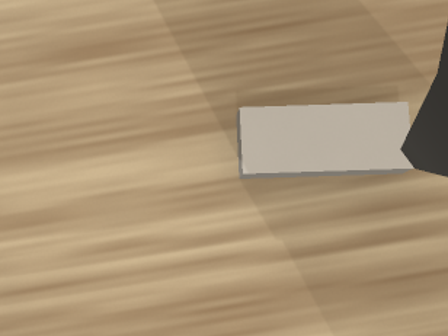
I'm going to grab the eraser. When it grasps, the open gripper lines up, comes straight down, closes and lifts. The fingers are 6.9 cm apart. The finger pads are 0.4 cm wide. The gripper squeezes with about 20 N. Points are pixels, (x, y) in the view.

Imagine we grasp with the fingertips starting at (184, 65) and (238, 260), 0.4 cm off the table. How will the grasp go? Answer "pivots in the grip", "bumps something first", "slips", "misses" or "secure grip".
misses
